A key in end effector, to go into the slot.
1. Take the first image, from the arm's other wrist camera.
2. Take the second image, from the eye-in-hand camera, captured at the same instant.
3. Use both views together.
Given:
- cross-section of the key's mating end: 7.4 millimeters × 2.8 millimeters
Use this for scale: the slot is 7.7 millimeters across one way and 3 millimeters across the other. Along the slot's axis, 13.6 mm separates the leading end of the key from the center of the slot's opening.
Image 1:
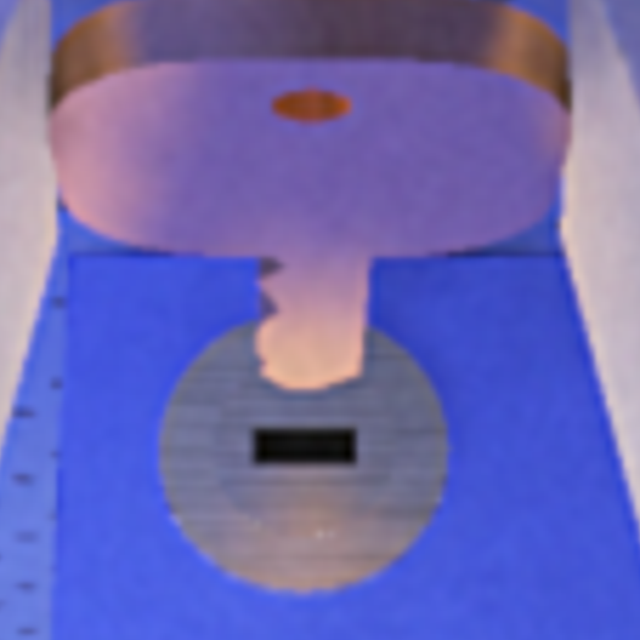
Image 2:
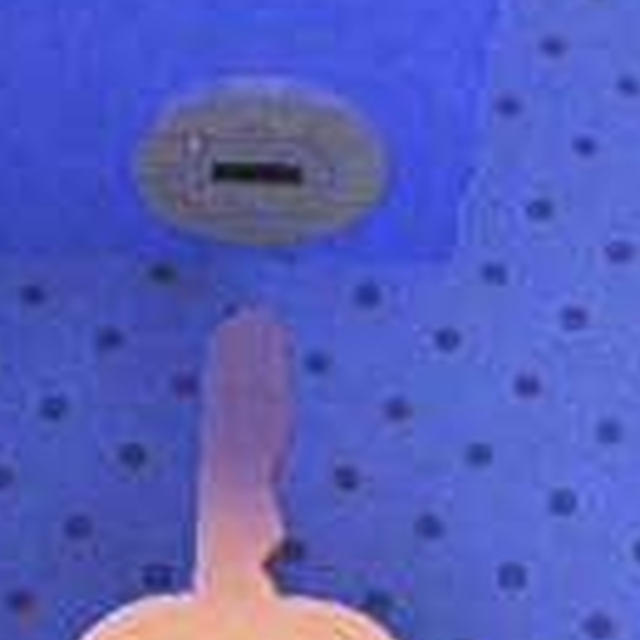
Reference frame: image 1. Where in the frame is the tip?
[303, 367]

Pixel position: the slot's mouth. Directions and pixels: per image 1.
[303, 447]

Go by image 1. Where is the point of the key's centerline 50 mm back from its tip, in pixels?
[311, 54]

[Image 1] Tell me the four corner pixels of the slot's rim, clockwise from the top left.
[251, 427], [356, 427], [356, 467], [250, 467]

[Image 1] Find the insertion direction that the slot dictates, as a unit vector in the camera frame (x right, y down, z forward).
[0.00, 0.44, 0.90]

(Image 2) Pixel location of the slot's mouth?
[257, 173]

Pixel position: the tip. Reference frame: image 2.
[253, 317]

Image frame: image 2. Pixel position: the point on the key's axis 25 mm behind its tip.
[243, 589]

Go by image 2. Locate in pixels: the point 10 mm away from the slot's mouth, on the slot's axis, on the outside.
[255, 274]

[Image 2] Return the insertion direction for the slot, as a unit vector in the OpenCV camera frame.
[0.03, -0.91, 0.41]

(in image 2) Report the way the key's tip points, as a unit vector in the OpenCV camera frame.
[0.04, -0.89, 0.46]

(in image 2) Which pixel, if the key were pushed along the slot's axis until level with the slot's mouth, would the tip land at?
[257, 179]

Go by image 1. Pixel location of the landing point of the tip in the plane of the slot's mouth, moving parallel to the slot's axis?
[303, 434]

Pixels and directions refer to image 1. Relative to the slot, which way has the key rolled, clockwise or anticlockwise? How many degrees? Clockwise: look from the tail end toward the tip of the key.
0.0°

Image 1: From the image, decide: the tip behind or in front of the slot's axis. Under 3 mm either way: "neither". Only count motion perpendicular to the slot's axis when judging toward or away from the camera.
neither

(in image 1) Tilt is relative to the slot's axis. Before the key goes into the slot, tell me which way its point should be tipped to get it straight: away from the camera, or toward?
Toward

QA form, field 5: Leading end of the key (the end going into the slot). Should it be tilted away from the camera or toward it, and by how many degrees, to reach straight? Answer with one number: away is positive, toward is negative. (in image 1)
-3.2°

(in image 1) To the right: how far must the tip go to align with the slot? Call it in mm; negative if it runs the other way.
0.0

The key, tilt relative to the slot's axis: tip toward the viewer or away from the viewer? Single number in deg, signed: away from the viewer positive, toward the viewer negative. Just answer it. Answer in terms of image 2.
3.2

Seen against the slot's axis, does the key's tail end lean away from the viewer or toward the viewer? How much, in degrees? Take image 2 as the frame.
Toward, 3.2°
